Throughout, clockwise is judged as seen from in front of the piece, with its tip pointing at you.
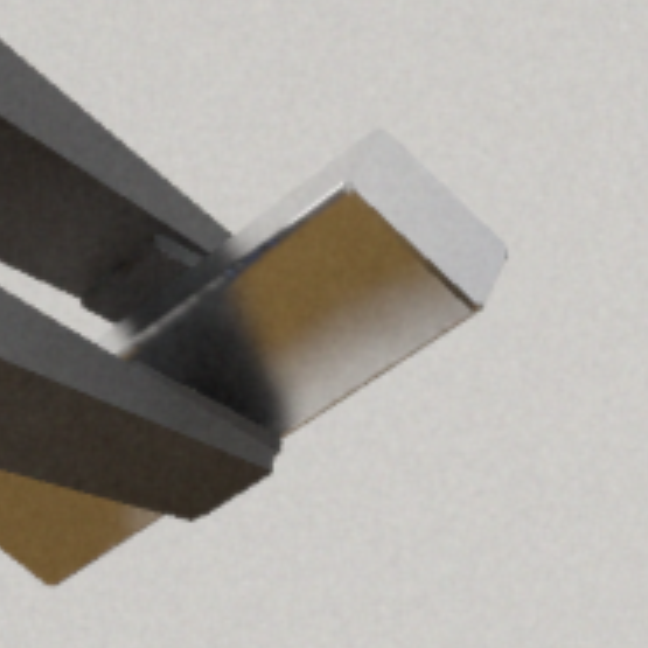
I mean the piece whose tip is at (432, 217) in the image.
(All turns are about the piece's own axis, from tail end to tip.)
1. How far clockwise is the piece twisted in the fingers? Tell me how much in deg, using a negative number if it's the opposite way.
16

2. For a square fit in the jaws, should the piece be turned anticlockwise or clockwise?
Anticlockwise
